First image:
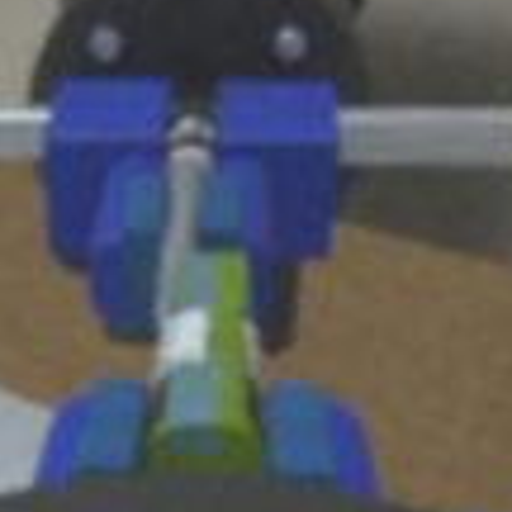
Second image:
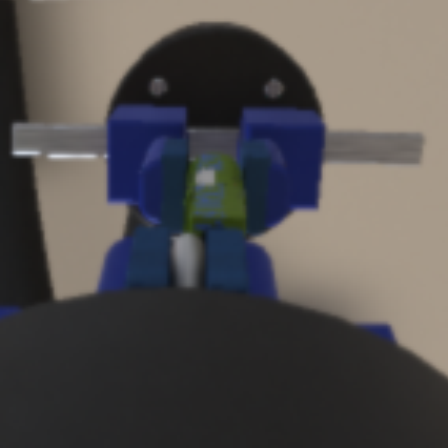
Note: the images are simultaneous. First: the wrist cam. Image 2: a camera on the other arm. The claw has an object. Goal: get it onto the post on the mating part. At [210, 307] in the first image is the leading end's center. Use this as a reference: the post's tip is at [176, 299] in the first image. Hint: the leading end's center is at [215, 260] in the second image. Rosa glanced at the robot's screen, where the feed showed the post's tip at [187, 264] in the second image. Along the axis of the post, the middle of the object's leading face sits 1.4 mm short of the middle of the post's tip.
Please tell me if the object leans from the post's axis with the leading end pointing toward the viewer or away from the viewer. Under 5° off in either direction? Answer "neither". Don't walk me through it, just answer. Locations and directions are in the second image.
toward
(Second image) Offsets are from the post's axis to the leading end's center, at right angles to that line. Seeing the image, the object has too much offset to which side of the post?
The right
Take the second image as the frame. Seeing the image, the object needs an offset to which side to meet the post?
The left
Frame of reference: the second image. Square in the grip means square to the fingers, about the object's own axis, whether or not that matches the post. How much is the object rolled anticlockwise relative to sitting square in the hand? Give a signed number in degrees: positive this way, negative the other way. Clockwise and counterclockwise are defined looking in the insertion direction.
0
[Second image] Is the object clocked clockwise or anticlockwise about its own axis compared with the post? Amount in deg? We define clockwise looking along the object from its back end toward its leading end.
0°
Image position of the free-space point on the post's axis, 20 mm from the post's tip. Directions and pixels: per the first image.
[169, 367]
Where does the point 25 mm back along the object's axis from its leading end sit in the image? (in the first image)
[208, 373]
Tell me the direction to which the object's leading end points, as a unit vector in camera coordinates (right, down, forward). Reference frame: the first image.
[0.11, -0.46, 0.88]
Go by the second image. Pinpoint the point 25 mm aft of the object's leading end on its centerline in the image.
[214, 223]
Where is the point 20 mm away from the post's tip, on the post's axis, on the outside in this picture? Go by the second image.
[189, 221]
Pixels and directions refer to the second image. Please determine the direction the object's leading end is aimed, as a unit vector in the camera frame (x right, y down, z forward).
[-0.11, 0.33, -0.94]
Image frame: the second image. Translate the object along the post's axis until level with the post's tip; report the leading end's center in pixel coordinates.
[215, 263]
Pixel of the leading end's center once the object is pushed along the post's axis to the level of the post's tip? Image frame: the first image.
[210, 302]
